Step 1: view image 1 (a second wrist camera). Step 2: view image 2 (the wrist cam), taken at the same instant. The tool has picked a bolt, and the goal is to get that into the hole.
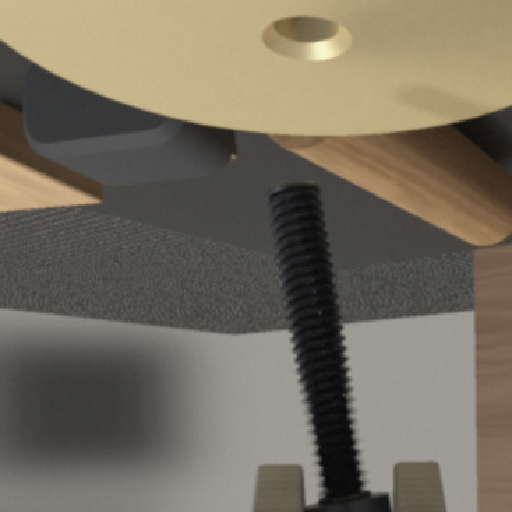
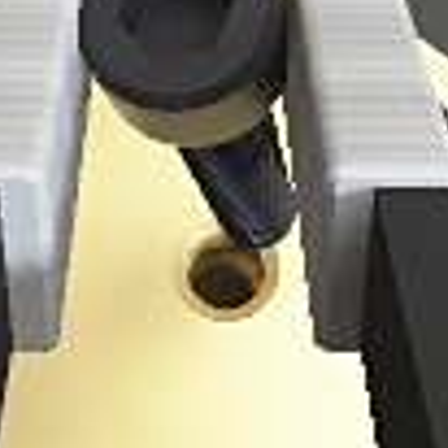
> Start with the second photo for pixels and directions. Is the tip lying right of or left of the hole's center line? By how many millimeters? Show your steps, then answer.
Tip at (257, 211), hole at (226, 267)
Gap along the axis ≈ 20.2 mm
Pushed straight in, it lands at (247, 259)
Its miss has a component of 21.5 px right
Scale that way ≈ 8.81 px/mm
Offset = 21.5 / 8.81 = 2.4 mm
=> right, 2.4 mm
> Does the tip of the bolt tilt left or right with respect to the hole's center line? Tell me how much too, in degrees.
right, 8°
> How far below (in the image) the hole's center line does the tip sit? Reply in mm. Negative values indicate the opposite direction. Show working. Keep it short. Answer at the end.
Tip at (257, 211), hole at (226, 267)
Gap along the axis ≈ 20.2 mm
Pushed straight in, it lands at (247, 259)
Its miss has a component of 8.5 px up in the image
Scale that way ≈ 8.74 px/mm
Offset = 8.5 / 8.74 = 1.0 mm
=> -1.0
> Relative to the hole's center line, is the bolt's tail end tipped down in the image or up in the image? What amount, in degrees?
down, 2°
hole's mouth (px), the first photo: (306, 39)
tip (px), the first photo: (292, 190)
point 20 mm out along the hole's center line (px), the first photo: (310, 186)
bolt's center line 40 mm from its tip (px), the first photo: (340, 474)
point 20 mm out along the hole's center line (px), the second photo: (232, 221)
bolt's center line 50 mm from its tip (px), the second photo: (179, 16)
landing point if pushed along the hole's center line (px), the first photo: (289, 42)
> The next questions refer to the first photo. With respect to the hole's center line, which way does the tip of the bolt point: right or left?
left
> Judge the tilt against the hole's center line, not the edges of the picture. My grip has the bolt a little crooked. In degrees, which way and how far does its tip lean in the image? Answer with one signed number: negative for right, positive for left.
8°
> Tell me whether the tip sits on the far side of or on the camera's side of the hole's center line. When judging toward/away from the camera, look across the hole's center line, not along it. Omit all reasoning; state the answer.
far side
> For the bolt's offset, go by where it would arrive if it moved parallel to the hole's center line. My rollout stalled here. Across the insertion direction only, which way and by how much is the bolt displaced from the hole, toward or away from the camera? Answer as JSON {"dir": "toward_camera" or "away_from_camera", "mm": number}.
{"dir": "away_from_camera", "mm": 1.1}
